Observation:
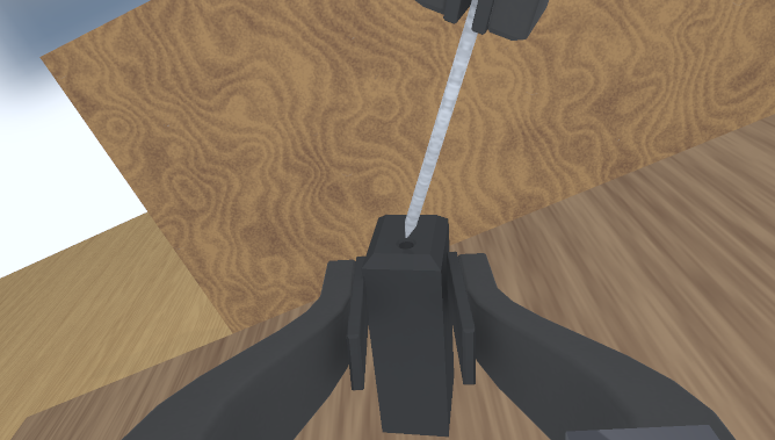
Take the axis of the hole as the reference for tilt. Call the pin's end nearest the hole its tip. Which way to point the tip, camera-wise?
Toward the camera.
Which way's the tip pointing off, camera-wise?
Away from the camera.
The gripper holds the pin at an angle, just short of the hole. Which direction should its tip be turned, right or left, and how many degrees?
Right, 17 degrees
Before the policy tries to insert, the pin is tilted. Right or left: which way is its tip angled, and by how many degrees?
Left, 17 degrees
